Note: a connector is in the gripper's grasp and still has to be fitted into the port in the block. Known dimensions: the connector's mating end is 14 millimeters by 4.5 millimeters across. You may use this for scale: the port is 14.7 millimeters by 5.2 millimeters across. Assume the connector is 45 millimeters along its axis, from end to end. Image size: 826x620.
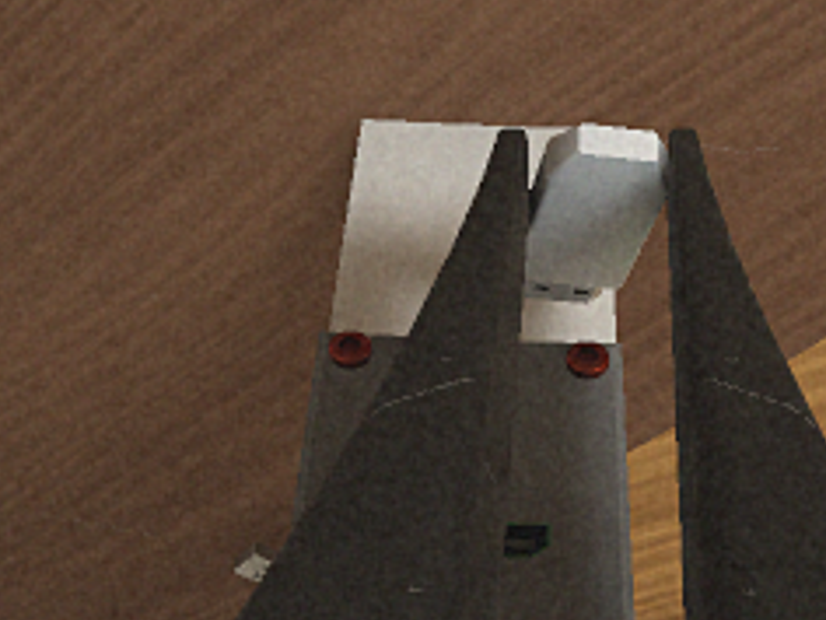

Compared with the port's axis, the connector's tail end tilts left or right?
Right

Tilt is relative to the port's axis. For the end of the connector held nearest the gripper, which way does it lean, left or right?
right

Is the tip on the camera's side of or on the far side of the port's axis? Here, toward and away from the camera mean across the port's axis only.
Far side

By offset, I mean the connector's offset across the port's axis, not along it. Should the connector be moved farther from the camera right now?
No

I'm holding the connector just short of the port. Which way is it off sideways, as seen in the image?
Right.

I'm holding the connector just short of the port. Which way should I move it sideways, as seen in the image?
Left.

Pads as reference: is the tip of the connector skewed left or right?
Left

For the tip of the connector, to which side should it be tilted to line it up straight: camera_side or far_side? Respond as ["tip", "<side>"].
["tip", "camera_side"]

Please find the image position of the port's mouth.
[493, 539]

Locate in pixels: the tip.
[556, 288]

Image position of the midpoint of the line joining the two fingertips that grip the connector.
[598, 168]

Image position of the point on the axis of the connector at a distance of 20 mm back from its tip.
[581, 230]

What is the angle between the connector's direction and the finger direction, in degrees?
64

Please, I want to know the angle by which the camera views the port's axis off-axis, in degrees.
33

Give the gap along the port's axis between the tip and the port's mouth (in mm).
2

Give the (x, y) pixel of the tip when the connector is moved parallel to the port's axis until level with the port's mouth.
[556, 298]

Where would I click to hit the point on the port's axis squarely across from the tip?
[493, 530]

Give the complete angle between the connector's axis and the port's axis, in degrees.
18
